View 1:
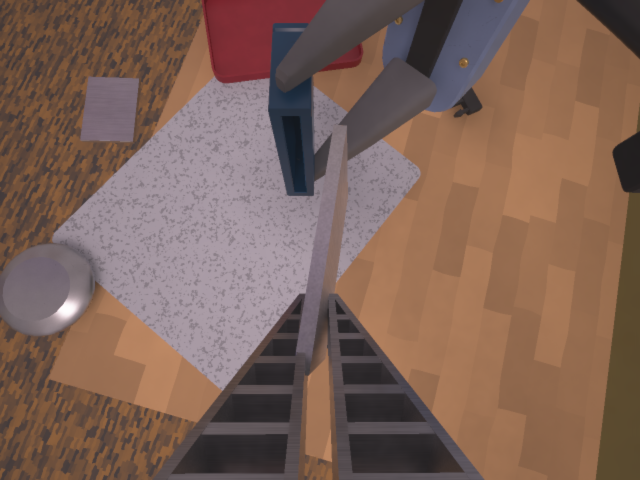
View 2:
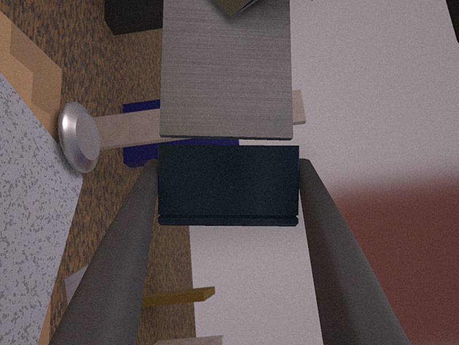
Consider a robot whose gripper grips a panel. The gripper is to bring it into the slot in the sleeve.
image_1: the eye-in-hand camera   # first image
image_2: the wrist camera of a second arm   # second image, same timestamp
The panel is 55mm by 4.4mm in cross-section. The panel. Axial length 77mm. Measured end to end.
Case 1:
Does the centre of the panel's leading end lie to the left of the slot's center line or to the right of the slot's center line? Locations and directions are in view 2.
Left

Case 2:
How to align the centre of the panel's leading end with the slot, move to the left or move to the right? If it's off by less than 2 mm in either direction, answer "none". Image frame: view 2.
none

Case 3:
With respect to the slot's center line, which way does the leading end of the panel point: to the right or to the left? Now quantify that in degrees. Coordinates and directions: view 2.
0 degrees

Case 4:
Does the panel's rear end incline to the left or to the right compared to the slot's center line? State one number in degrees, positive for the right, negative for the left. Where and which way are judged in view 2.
0

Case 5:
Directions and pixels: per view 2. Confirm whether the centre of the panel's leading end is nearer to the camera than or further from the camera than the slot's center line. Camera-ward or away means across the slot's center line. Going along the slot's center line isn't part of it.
Nearer

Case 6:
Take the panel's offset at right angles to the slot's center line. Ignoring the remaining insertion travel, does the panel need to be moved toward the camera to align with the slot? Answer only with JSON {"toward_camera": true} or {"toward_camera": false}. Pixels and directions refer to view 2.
{"toward_camera": false}

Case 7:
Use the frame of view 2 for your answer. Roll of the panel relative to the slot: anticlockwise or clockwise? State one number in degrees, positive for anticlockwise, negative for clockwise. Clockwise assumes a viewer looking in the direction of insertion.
6

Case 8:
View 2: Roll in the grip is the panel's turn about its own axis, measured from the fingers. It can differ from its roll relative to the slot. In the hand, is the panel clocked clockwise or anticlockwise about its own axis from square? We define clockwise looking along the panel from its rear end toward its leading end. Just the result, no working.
Anticlockwise

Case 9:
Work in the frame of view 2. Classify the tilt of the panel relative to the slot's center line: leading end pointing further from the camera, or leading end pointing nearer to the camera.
Nearer
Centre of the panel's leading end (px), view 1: [342, 168]
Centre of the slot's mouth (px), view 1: [296, 162]
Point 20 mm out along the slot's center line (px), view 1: [295, 207]
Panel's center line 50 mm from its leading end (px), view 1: [324, 287]
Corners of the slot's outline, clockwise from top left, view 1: [281, 116], [299, 117], [306, 192], [294, 192]
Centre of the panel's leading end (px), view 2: [227, 138]
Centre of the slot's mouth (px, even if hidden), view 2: [228, 146]
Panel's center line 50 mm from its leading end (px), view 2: [227, 26]
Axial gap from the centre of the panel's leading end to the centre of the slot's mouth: 2.1 mm
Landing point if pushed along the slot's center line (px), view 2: [227, 143]
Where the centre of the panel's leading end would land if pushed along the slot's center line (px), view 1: [342, 163]
